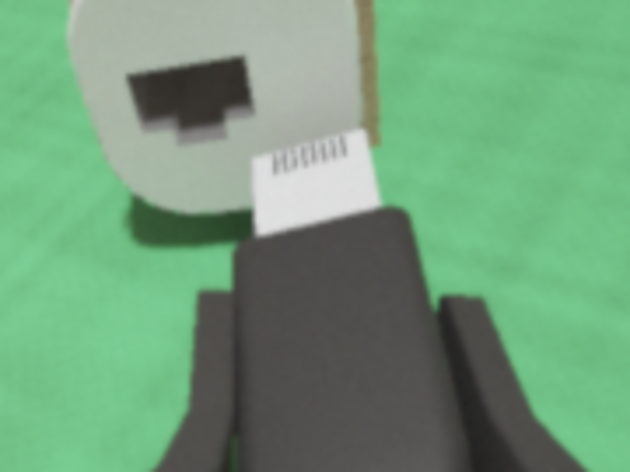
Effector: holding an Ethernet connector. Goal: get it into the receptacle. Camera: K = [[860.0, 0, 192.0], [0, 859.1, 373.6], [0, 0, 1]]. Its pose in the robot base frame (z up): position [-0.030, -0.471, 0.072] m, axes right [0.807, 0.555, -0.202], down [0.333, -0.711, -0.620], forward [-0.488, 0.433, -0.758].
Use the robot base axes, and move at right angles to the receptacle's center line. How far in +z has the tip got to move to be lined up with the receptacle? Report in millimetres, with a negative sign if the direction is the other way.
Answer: 9

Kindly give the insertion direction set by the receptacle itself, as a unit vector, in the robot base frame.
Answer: [-0.54, 0.84, 0.00]

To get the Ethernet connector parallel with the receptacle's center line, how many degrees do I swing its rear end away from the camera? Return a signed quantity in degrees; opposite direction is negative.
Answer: 2
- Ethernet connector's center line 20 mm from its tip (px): [331, 301]
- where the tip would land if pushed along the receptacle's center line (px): [312, 149]
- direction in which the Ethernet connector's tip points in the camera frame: [0.01, -0.76, 0.65]

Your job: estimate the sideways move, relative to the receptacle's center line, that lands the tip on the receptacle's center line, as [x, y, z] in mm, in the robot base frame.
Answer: [-9.7, -6.2, 8.8]
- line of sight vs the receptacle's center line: 33°

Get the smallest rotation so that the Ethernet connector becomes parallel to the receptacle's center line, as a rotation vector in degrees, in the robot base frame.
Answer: [1, 1, -2]
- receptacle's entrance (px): [191, 96]
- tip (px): [314, 168]

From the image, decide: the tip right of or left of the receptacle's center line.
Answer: right

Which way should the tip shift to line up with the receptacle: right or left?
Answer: left

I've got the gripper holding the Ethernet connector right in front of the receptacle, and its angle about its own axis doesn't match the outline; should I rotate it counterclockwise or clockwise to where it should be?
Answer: Rotate it 7° clockwise.

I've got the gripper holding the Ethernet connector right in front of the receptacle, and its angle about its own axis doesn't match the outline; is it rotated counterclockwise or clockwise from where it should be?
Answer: It's rotated 7° counterclockwise from where it should be.

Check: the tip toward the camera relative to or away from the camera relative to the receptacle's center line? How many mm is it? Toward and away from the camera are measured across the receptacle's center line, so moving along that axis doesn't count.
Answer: 7 mm away

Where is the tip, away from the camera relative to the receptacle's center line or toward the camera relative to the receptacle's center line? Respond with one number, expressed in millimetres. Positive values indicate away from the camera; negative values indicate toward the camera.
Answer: 7

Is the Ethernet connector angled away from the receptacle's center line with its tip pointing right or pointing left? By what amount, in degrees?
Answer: 1° left
